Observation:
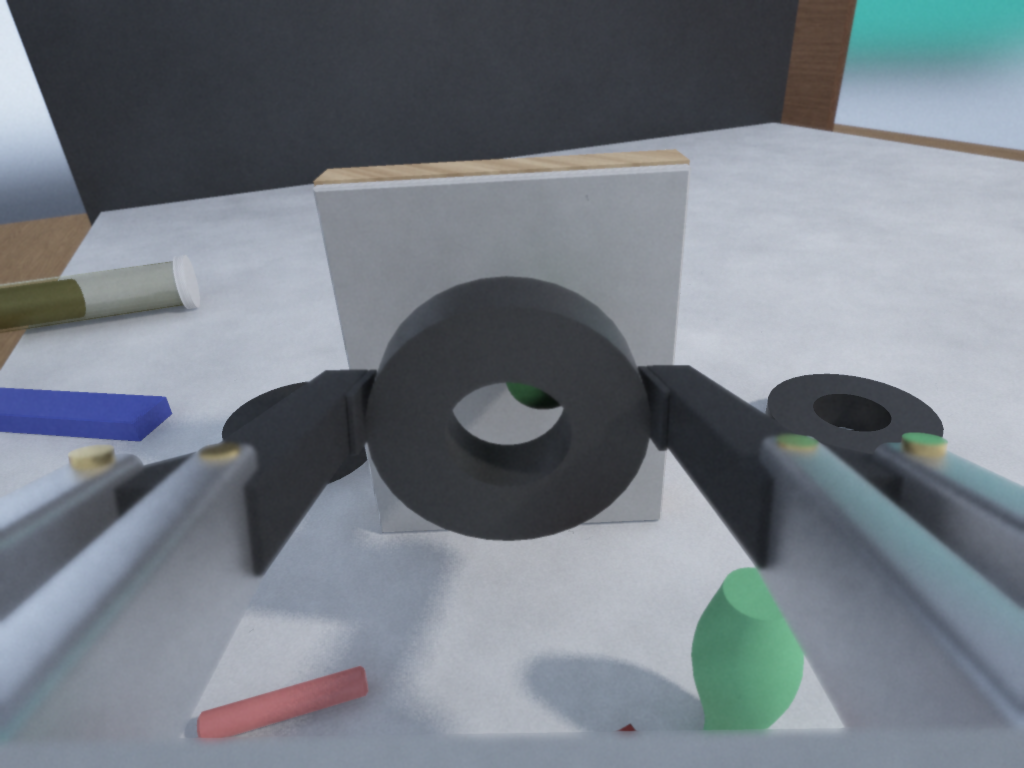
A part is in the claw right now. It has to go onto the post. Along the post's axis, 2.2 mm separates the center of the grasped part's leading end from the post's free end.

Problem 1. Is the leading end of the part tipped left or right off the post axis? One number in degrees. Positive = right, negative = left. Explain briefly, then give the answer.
Leading end at (507, 397)
10 mm back along its center line: (508, 424)
If it were straight, that would be at (508, 423)
The difference has a component of 0.1 px left
At about 5.07 px/mm, that's 0.1 / 5.07 = 0.0 mm
Its back end leans asin(0.0 / 10) = 0° that way
Final answer: 0
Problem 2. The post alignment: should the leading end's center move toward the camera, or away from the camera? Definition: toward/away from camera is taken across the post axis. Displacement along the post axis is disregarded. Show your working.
Leading end at (507, 397), post at (544, 376)
Gap along the axis ≈ 2.2 mm
Pushed straight on, it lands at (507, 392)
Its miss has a component of 13.9 px away from the camera
Scale that way ≈ 4.09 px/mm
Offset = 13.9 / 4.09 = 3.4 mm
Final answer: Toward
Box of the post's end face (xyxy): [505, 340, 583, 409]
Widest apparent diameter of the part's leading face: 259 px
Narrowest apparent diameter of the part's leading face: 219 px
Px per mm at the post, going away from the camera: 4.1
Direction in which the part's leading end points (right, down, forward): [-0.01, -0.52, 0.86]
